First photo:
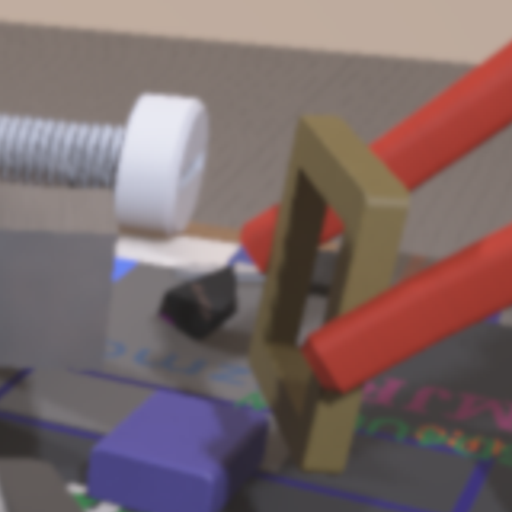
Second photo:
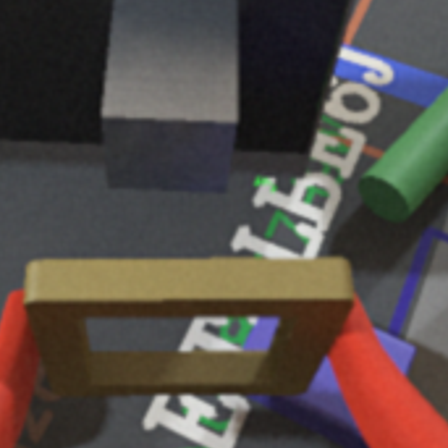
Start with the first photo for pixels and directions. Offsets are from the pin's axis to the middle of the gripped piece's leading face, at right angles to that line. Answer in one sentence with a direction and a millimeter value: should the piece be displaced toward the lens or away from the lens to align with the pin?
It should be displaced 4.1 mm toward the lens.
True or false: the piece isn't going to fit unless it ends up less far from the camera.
True
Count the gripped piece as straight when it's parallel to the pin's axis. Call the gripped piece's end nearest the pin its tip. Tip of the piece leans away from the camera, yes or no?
No
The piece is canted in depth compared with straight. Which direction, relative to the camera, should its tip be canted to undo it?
Away from the camera
